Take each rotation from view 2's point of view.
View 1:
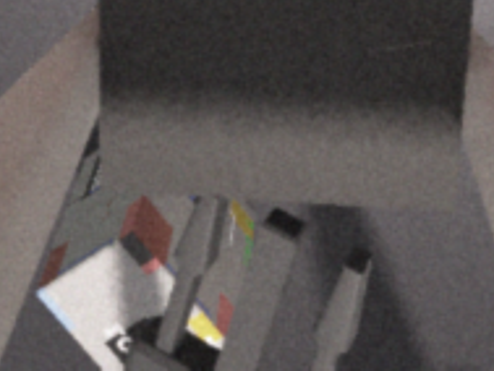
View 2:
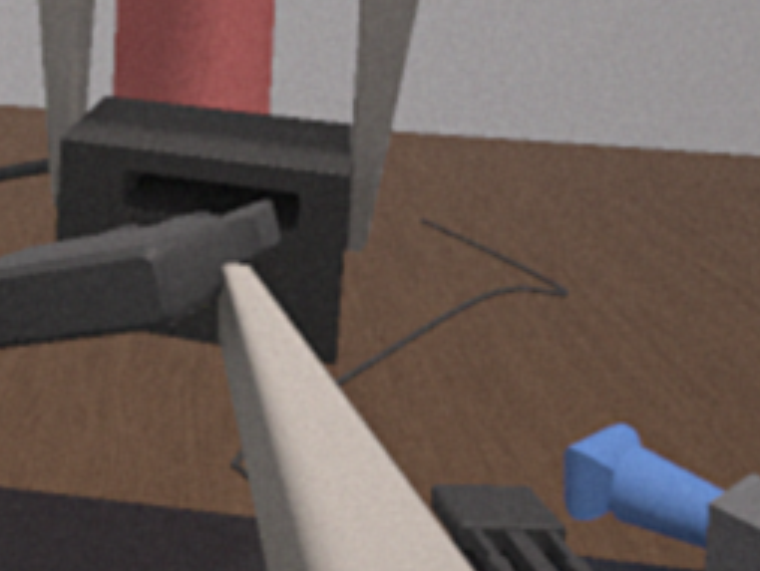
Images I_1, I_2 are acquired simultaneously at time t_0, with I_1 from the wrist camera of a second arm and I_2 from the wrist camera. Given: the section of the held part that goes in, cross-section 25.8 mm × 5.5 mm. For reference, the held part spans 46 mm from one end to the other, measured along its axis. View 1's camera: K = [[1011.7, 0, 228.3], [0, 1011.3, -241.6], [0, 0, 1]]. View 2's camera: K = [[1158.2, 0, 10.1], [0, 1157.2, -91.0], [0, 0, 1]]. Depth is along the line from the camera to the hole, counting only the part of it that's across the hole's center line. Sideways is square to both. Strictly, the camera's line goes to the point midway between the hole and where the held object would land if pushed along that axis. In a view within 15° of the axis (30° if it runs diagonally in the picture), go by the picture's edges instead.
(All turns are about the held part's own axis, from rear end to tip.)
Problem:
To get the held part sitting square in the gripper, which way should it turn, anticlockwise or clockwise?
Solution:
Clockwise
